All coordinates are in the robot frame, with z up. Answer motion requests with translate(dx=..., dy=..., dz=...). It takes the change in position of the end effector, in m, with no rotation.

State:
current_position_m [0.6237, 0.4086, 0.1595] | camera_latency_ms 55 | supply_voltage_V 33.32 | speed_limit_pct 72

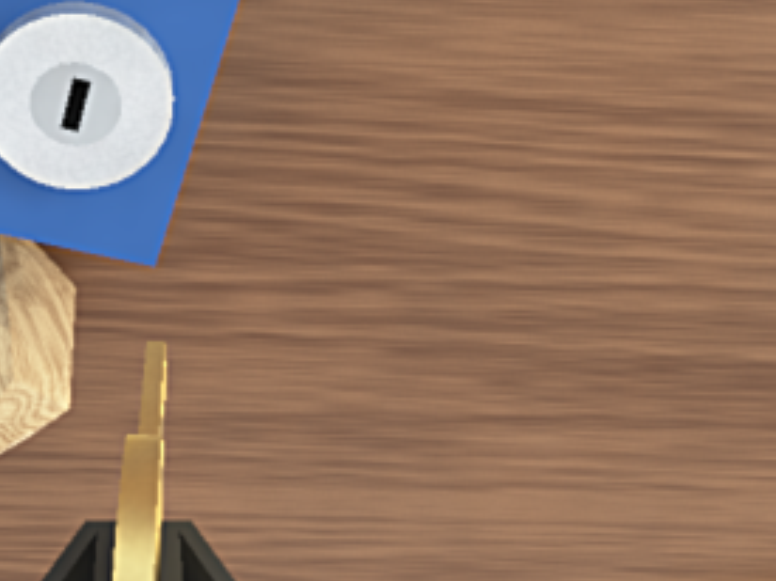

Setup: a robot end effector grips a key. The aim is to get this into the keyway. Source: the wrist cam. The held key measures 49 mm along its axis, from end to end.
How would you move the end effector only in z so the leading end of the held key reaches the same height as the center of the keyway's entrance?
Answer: translate(dx=0.0000, dy=0.0000, dz=-0.0576)
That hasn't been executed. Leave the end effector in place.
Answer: translate(dx=0.0000, dy=0.0000, dz=0.0000)
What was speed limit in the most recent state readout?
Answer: 72%
